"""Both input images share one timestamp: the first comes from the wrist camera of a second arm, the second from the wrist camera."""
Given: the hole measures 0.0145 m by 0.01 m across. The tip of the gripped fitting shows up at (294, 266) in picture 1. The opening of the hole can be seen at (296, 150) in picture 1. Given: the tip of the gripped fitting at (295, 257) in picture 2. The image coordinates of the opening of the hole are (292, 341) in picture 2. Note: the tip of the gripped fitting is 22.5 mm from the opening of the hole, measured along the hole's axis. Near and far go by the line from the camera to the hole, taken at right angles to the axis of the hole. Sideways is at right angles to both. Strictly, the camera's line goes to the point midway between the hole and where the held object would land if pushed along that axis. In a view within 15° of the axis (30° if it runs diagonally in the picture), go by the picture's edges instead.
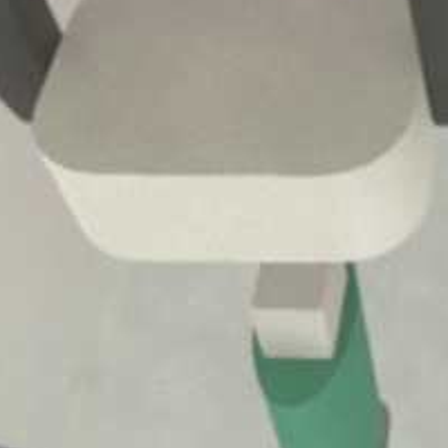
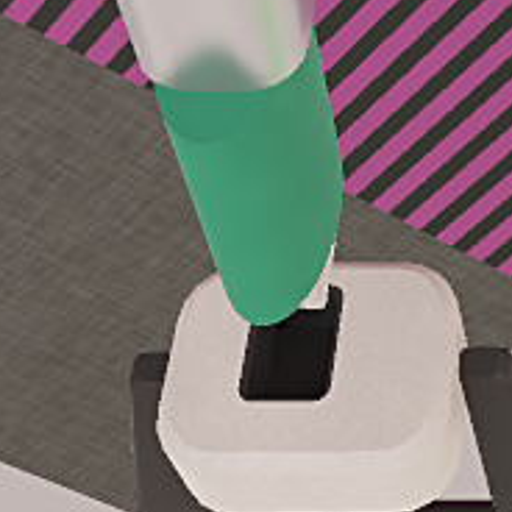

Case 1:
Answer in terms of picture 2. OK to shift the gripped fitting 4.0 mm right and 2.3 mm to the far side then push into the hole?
Not yet. That move goes the wrong way. Swing the gripped fitting's rear end 3 degrees left, pivoting on its leading end. Move the gripped fitting 4.0 mm left and 2.3 mm to the far side. Then slide it straight in.
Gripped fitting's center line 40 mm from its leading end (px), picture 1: (332, 418)
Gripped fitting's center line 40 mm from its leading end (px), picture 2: (240, 59)
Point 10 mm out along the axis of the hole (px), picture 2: (276, 305)
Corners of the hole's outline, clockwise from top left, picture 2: (262, 290), (338, 289), (323, 395), (243, 396)
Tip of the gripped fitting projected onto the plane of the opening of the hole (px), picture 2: (328, 342)
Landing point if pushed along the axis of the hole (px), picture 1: (254, 150)
